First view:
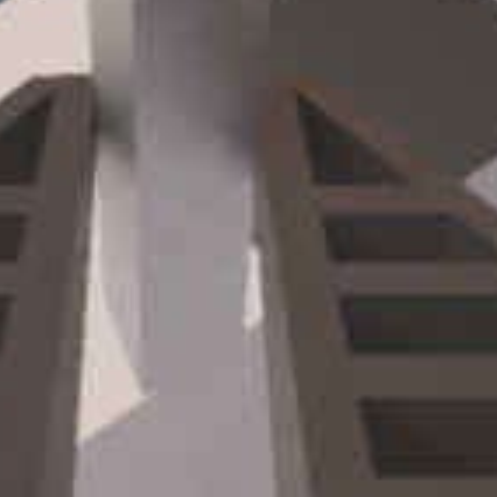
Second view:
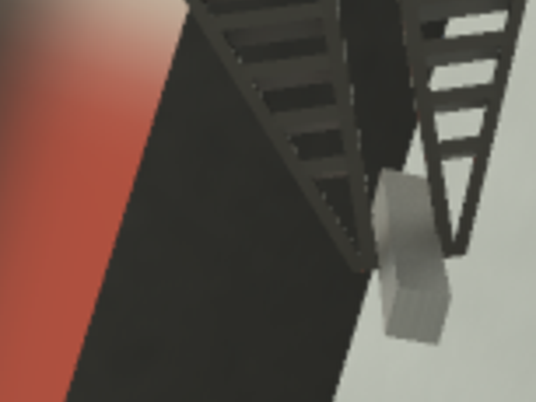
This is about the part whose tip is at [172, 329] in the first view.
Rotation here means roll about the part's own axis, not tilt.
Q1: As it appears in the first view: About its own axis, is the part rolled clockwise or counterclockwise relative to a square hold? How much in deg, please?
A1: 22° counterclockwise
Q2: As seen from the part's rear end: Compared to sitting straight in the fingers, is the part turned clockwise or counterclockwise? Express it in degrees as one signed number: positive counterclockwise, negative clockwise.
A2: 22
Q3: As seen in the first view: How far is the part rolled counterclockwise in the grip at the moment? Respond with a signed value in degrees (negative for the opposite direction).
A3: 22
